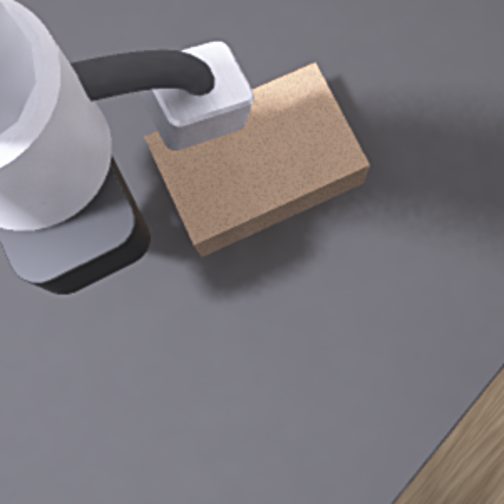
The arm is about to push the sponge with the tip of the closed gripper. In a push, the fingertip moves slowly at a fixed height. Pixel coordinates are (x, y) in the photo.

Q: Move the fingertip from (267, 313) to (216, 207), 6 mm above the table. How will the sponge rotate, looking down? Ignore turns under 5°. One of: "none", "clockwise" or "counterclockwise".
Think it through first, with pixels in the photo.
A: In the photo, it goes mostly up.
The center of mass is at (258, 160). Projected to the push's height, it's at (258, 166).
The push's line passes left of the center of mass.
Pushing up, left of the center of mass, turns it clockwise.
Answer: clockwise
